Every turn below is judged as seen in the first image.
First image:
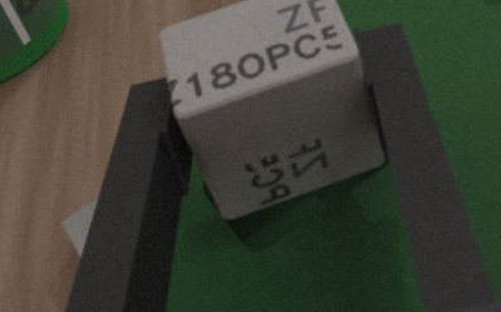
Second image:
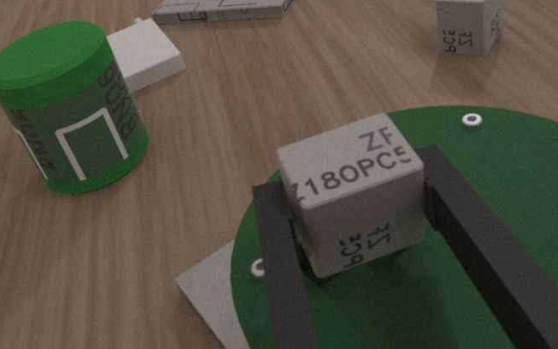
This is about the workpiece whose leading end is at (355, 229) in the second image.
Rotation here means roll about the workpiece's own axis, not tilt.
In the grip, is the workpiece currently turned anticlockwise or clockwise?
anticlockwise
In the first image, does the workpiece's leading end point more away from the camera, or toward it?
away
